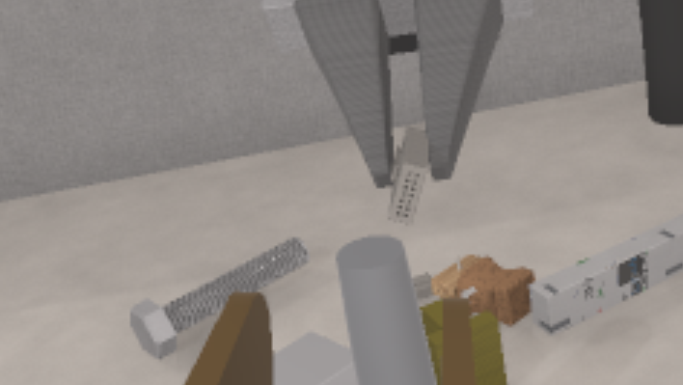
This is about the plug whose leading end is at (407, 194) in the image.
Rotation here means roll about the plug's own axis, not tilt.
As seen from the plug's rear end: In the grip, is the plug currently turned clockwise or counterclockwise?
Counterclockwise

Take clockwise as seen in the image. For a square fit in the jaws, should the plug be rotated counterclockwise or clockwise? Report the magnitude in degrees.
23 degrees counterclockwise

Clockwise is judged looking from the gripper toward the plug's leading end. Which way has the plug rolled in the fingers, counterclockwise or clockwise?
Counterclockwise
